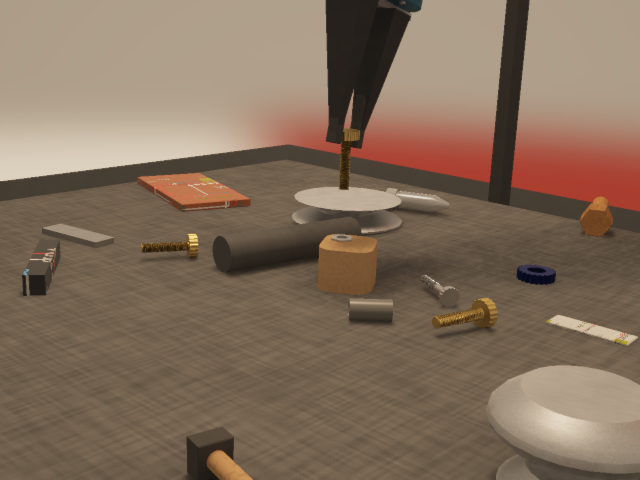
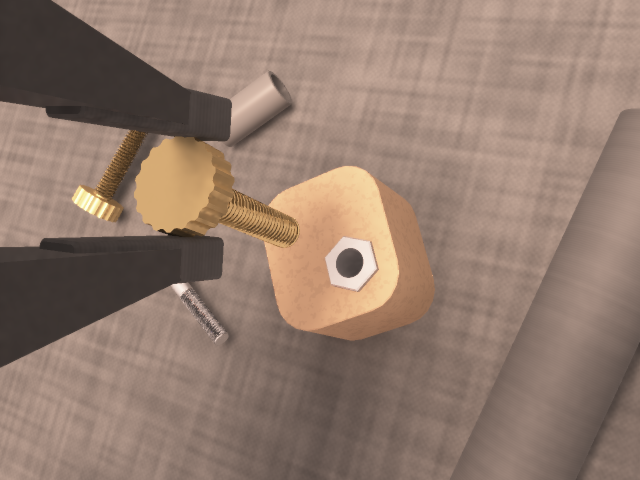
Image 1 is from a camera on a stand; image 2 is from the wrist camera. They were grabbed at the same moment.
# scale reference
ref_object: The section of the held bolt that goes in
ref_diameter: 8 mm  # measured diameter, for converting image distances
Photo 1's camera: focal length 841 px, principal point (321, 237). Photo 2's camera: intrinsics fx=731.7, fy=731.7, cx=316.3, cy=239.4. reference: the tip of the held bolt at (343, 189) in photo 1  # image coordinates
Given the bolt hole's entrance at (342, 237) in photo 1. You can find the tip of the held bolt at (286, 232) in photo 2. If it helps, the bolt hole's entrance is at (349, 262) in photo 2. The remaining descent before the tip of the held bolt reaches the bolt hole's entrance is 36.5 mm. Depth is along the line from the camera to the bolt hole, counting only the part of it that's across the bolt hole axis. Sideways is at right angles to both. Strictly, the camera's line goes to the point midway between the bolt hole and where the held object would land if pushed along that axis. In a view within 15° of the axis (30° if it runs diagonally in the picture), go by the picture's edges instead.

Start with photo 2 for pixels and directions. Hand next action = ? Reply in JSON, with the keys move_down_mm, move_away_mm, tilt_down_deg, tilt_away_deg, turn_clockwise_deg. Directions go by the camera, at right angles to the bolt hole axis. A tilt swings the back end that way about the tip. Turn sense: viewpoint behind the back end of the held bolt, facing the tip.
{"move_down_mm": 0.6, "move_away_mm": -0.2, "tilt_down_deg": 0, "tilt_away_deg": 0, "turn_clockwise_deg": 0}
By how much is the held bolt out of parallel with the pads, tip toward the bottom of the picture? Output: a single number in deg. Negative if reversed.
13
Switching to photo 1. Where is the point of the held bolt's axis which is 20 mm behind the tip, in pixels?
(345, 162)
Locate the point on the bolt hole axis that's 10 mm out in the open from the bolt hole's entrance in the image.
(342, 224)
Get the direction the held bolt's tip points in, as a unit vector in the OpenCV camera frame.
[-0.04, 0.96, 0.26]
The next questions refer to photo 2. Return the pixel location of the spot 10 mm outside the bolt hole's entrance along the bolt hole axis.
(334, 256)
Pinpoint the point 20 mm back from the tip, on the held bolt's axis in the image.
(240, 212)
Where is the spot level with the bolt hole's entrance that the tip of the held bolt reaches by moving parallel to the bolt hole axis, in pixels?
(349, 260)
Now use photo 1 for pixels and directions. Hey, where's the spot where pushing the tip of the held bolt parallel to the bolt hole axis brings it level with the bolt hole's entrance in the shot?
(341, 237)
